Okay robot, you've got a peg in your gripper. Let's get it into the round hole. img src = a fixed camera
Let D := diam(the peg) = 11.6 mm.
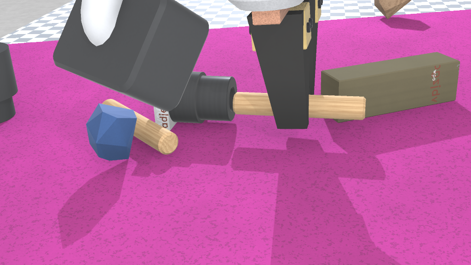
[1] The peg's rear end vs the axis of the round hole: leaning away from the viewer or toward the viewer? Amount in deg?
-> 0°
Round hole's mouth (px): x=232, y=98
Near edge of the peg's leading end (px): x=232, y=102
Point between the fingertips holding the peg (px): x=296, y=119
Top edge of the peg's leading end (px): x=235, y=94
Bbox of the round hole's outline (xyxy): [229, 87, 234, 110]
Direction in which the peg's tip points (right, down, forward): [-0.97, -0.05, 0.23]
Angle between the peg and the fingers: 93°
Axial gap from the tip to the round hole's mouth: 4.4 mm
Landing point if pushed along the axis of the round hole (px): x=226, y=102
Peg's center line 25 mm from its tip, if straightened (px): x=282, y=105
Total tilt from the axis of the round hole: 0°
